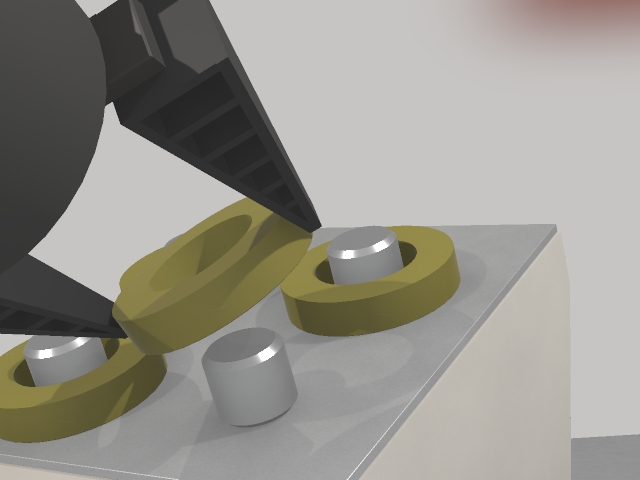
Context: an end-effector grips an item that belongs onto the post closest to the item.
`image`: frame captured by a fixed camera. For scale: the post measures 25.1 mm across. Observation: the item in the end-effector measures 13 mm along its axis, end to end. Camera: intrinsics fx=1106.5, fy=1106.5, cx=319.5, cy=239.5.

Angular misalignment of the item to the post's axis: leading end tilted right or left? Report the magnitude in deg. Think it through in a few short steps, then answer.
Leading end at [224, 286]
10 mm back along its center line: [205, 260]
If it were straight, that would be at [215, 255]
The difference has a component of 10.8 px left
At about 3.42 px/mm, that's 10.8 / 3.42 = 3.2 mm
Its back end leans asin(3.2 / 10) = 19° that way, so its leading end points right
Final answer: right, 19 deg
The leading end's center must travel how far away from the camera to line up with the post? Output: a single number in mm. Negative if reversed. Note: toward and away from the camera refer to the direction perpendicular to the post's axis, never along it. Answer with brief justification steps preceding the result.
Leading end at [224, 286], post at [240, 344]
Gap along the axis ≈ 16.2 mm
Pushed straight on, it lands at [238, 334]
Its miss has a component of 10.0 px away from the camera
Scale that way ≈ 1.36 px/mm
Offset = 10.0 / 1.36 = 7.4 mm
Final answer: -7.4
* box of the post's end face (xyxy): [206, 327, 274, 362]
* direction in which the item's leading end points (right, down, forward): [0.53, 0.79, 0.30]
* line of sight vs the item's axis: 73 deg
